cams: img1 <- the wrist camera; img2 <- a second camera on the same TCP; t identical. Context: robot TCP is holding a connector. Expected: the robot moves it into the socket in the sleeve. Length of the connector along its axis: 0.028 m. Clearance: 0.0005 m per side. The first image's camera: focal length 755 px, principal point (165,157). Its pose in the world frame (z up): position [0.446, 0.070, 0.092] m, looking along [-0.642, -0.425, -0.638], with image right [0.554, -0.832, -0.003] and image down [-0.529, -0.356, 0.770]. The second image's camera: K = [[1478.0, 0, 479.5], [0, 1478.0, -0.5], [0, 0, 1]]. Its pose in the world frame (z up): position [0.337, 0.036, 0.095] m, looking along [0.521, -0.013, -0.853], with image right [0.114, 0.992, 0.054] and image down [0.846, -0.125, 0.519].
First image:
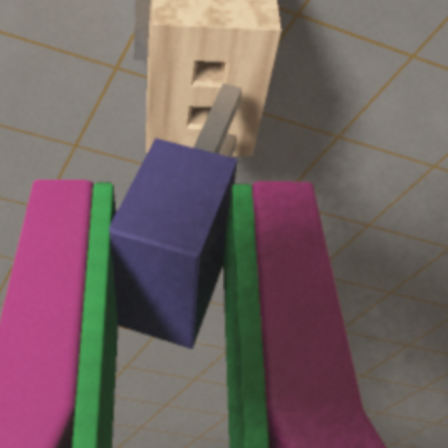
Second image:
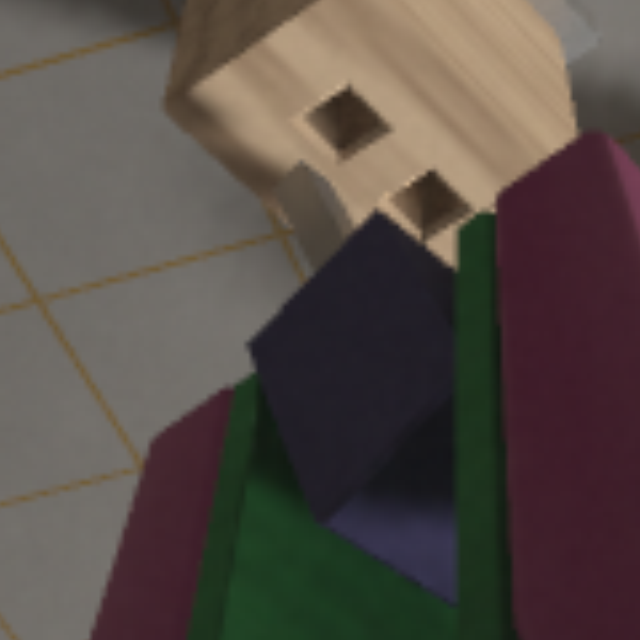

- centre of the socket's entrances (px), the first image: (207,96)
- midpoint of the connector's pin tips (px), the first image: (229,117)
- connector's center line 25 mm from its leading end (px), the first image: (162,272)
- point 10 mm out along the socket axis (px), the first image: (209,157)
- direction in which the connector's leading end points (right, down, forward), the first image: [0.33, -0.68, 0.66]
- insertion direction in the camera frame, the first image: [0.00, -0.77, 0.64]
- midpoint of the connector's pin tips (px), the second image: (348,222)
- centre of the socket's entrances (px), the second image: (384,166)
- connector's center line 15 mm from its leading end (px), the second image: (429,365)
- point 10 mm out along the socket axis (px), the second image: (384,279)
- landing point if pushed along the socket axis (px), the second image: (349,187)
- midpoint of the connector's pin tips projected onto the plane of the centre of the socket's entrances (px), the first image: (227,98)
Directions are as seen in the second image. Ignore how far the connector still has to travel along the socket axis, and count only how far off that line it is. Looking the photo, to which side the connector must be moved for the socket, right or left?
Right
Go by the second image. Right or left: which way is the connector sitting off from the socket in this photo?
left
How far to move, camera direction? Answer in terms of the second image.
2 mm toward the camera.
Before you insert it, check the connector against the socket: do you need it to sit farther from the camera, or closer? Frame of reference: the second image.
Closer
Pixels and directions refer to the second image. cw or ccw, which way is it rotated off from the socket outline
ccw
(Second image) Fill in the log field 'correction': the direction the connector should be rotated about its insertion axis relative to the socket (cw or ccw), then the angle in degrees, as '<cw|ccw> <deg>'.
cw 3
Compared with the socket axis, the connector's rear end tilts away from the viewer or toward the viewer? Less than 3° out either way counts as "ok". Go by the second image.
toward
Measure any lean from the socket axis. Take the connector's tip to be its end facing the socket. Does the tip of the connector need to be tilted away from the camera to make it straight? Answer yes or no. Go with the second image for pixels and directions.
no
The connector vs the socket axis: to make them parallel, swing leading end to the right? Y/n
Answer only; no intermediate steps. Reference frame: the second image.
yes
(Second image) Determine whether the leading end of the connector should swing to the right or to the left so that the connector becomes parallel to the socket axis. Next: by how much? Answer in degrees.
right, 17°
